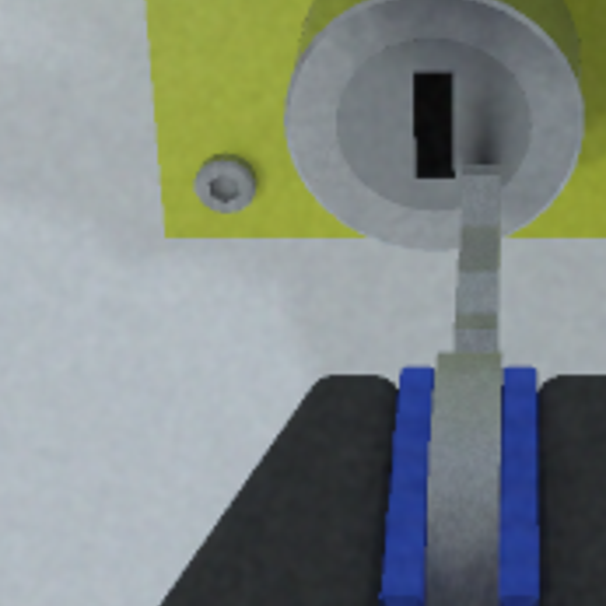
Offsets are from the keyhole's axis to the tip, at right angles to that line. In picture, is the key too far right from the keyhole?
Yes
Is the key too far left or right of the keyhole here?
right
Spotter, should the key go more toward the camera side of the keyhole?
Yes
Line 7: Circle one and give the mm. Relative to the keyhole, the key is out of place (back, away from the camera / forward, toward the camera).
Back, away from the camera, 4 mm
